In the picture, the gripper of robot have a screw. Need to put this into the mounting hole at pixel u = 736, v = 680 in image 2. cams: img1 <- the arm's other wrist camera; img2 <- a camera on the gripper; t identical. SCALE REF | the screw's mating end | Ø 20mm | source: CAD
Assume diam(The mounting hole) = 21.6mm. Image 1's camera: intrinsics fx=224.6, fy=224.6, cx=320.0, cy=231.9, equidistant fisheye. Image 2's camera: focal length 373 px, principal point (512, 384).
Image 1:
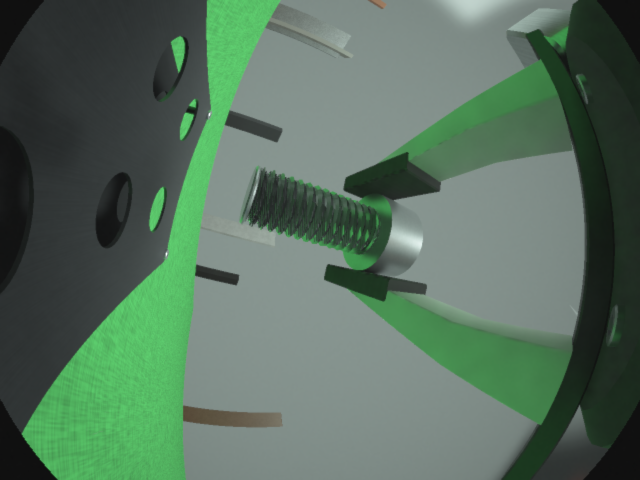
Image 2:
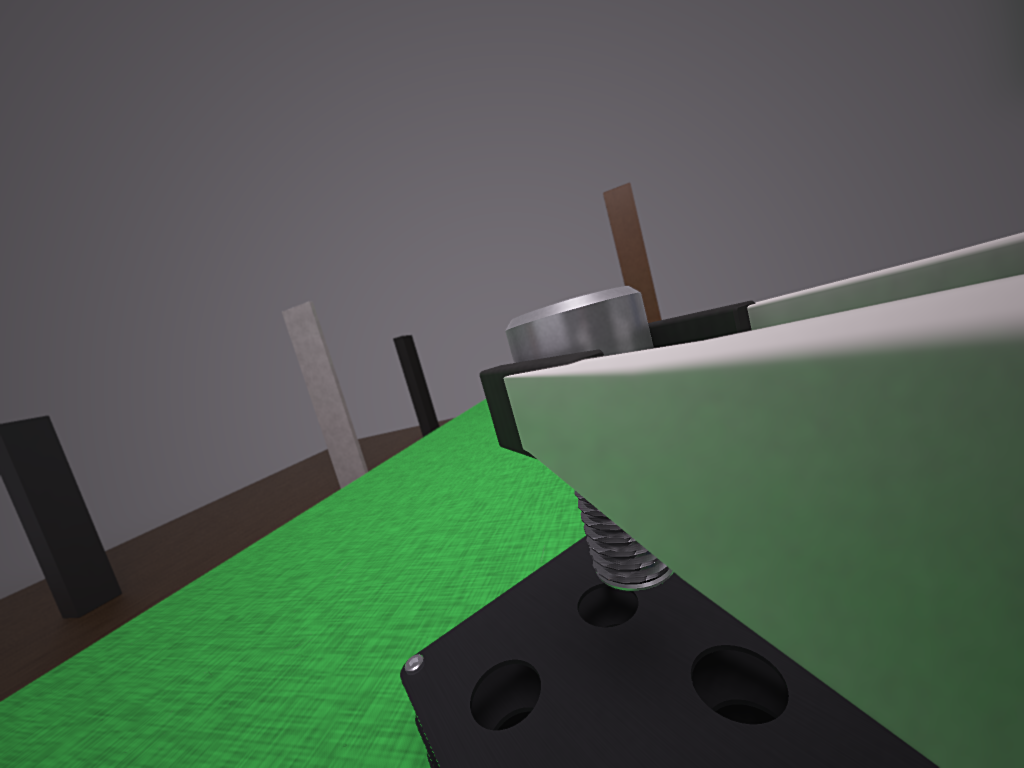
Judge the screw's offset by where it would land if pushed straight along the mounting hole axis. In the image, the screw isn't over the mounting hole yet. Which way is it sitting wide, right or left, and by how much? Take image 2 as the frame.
Left, 17.2 mm
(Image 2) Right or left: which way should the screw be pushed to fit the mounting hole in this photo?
It should be pushed to the right.
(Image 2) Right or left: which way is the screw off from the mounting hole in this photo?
It's off to the left.
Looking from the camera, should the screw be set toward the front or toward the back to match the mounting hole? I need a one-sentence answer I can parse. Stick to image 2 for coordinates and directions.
It should be set toward the back.
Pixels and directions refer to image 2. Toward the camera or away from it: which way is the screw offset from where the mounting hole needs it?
Toward
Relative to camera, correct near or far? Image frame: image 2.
Far
